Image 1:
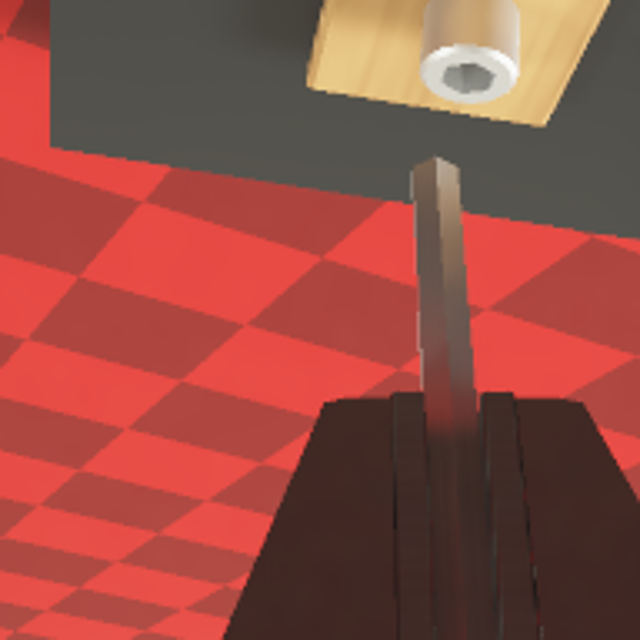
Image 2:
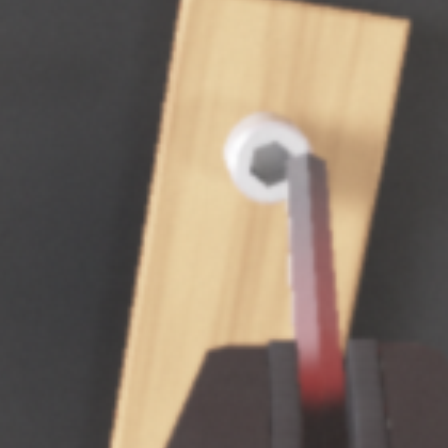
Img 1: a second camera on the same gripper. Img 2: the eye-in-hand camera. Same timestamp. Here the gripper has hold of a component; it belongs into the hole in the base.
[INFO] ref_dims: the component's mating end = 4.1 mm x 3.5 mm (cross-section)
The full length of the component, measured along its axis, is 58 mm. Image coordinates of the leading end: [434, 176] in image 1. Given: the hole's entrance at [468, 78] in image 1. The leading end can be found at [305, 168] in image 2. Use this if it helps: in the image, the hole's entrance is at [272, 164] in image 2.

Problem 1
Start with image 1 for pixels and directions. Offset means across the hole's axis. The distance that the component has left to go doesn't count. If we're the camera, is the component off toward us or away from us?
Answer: away from us

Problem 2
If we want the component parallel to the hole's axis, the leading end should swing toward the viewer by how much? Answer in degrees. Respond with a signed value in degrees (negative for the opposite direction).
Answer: 24

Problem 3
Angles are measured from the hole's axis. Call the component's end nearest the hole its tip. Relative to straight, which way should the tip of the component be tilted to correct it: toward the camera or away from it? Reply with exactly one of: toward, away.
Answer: toward

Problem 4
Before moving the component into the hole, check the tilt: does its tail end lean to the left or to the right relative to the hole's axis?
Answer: right

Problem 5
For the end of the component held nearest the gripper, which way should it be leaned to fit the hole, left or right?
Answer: left

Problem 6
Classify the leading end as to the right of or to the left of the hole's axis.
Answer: left

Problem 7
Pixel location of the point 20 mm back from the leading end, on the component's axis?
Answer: [445, 344]

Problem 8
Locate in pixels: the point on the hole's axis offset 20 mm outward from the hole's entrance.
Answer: [454, 303]

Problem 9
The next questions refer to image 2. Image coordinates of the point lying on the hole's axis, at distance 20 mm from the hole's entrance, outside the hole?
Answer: [298, 214]

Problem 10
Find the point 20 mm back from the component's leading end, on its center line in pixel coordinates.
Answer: [315, 320]

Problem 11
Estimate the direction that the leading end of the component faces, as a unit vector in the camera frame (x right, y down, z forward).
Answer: [0.00, -0.65, 0.76]

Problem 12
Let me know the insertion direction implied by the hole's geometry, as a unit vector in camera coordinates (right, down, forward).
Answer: [-0.08, -0.28, 0.96]

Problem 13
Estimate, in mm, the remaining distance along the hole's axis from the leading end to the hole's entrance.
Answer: 8 mm

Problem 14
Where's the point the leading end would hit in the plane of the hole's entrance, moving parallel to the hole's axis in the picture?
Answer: [294, 150]

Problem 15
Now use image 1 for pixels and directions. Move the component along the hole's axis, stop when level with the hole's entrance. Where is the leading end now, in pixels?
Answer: [441, 85]

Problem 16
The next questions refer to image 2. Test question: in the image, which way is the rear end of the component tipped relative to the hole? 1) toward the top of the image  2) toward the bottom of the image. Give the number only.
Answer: 2

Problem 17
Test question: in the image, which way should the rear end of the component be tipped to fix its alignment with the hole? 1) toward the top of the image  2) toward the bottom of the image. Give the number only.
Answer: 1
